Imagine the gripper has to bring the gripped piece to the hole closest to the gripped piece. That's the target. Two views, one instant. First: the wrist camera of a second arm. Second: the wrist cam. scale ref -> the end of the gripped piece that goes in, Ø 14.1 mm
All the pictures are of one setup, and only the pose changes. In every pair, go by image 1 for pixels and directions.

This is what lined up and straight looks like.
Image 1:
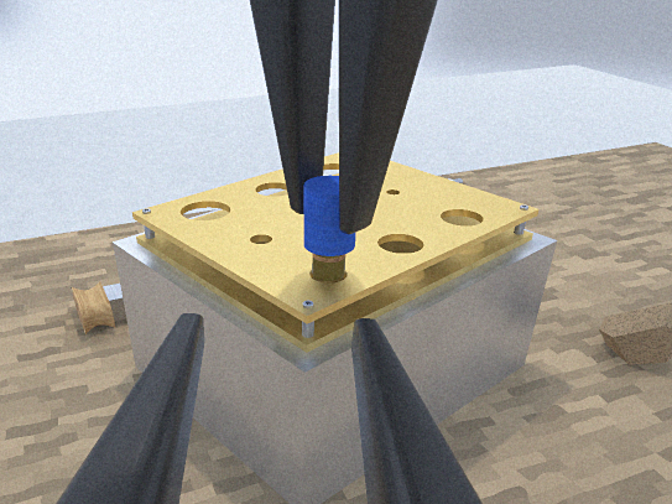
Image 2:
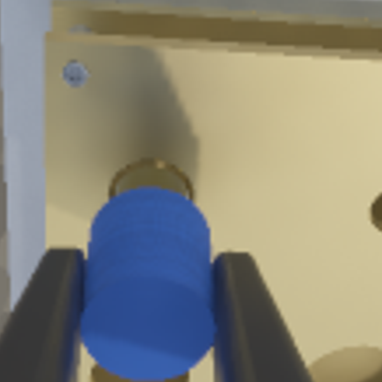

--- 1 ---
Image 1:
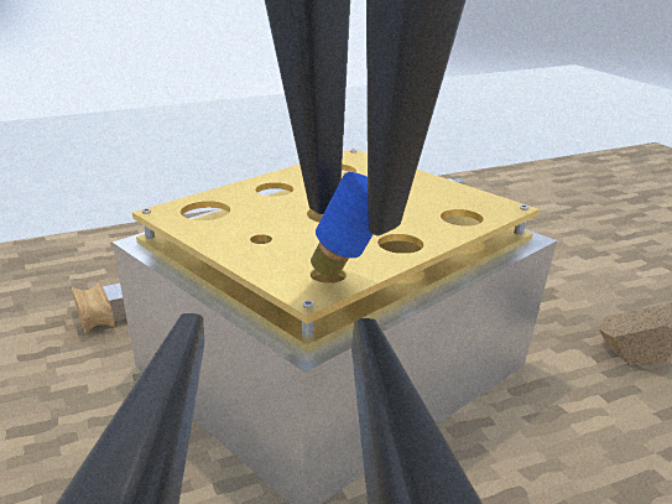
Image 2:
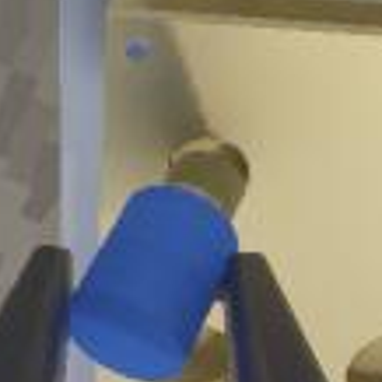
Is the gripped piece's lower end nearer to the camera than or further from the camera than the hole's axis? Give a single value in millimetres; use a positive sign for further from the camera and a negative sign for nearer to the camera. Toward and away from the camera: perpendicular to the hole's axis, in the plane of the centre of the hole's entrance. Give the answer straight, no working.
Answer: -1.4
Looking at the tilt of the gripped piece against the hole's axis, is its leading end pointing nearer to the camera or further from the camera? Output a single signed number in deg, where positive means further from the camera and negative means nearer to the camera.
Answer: 5.0
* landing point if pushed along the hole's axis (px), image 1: [324, 275]
